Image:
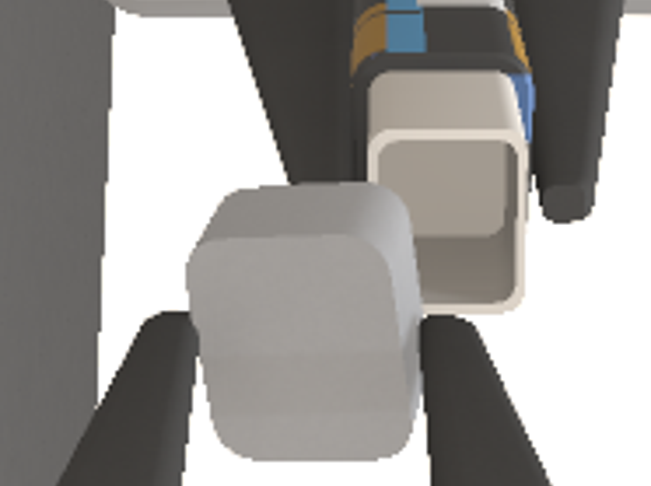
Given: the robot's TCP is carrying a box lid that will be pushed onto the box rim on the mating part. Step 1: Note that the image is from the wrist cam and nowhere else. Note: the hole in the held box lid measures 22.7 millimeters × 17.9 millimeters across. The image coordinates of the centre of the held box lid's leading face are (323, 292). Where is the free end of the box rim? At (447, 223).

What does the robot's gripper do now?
Tilt the box lid's back end 10° right and 4° to the near side, pivoting on its leading end. Turn it 7° clockwise, as seen from its back end. Shift the box lid 0.013 m right and 0.006 m to the near side. Then slide it straight on.
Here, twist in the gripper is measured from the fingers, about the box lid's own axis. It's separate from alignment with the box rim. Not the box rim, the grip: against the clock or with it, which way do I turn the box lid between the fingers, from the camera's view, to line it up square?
with
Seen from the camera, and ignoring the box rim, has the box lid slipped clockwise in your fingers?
No
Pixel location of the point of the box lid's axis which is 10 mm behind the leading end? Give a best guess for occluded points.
(303, 340)
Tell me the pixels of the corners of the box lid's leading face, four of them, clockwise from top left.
(208, 187), (405, 178), (435, 395), (246, 398)
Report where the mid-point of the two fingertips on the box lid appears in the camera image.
(309, 331)
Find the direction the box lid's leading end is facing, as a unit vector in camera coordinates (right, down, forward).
[0.19, -0.36, 0.91]
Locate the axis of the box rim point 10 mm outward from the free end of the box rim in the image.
(451, 261)
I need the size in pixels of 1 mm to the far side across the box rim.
8.5
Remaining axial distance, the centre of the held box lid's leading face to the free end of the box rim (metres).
0.005 m
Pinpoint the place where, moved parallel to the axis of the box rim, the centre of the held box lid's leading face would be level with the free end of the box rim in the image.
(324, 272)
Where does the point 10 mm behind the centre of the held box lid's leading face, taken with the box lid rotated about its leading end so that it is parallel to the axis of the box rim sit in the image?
(319, 335)
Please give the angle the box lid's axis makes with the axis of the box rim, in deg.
11°
